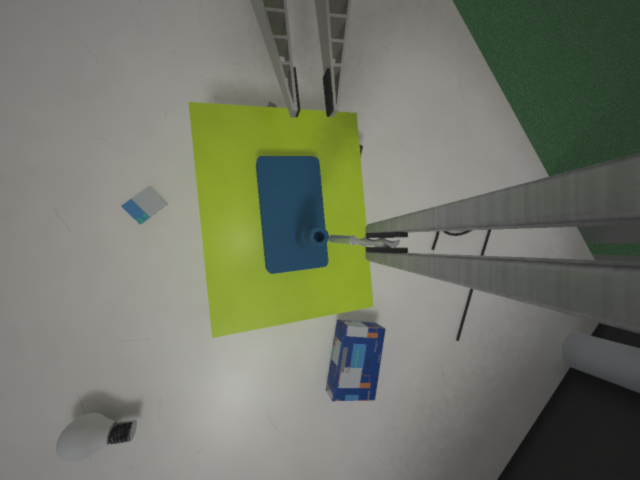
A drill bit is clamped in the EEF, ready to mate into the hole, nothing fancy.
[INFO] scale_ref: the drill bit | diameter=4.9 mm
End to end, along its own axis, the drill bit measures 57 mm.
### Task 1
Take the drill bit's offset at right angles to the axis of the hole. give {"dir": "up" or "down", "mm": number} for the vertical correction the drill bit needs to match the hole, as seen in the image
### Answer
{"dir": "up", "mm": 2}

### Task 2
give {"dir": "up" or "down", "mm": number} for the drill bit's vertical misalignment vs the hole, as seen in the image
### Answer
{"dir": "down", "mm": 2}

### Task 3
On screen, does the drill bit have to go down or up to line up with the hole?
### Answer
Up

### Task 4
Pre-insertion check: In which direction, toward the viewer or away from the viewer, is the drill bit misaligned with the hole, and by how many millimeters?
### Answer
Away from the viewer, 6 mm

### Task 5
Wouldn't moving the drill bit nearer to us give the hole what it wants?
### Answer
Yes

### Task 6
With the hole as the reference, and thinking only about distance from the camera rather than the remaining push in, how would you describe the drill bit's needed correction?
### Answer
Closer to the camera

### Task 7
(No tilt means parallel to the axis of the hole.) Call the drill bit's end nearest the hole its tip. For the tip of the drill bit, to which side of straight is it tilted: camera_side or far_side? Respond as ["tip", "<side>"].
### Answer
["tip", "camera_side"]

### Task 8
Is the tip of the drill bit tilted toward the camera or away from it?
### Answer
toward

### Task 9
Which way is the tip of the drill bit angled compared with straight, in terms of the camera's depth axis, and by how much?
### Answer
Toward the camera, 6°

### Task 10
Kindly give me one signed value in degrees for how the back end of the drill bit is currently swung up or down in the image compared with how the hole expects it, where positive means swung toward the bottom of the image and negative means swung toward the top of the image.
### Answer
+3°

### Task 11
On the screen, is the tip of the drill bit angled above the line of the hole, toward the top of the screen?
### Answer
Yes
